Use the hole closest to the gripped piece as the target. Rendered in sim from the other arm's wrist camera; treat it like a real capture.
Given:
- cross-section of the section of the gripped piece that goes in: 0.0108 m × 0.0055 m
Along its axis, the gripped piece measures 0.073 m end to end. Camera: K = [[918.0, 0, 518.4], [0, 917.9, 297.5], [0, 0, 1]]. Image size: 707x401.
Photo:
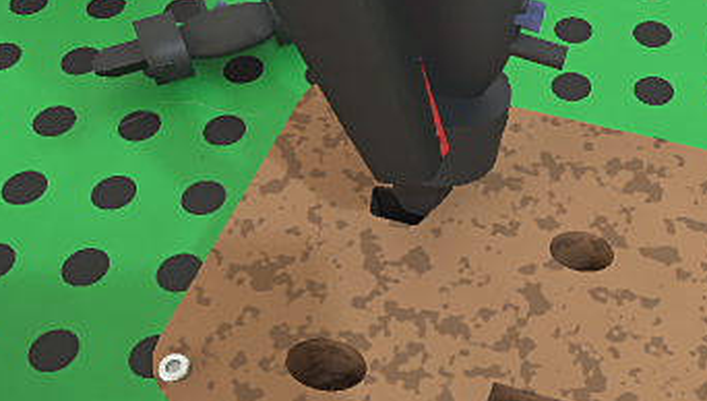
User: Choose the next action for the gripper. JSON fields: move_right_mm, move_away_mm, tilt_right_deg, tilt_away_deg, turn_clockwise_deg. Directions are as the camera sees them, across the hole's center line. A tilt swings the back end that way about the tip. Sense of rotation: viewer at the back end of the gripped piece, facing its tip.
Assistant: {"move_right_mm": -2.8, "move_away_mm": 1.5, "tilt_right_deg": -11, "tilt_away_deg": -3, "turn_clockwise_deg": 4}

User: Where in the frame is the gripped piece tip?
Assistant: (416, 208)

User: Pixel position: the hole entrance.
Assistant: (399, 206)

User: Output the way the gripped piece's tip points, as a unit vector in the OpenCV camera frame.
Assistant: [-0.19, 0.59, 0.78]

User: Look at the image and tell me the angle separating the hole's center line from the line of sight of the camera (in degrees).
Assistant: 39

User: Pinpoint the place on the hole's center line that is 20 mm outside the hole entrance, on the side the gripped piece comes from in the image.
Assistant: (388, 128)

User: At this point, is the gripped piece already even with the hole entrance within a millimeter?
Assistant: yes

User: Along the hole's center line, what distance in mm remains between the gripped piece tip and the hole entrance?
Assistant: 0.6 mm

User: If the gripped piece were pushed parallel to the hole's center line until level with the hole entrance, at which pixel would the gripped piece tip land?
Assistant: (416, 210)
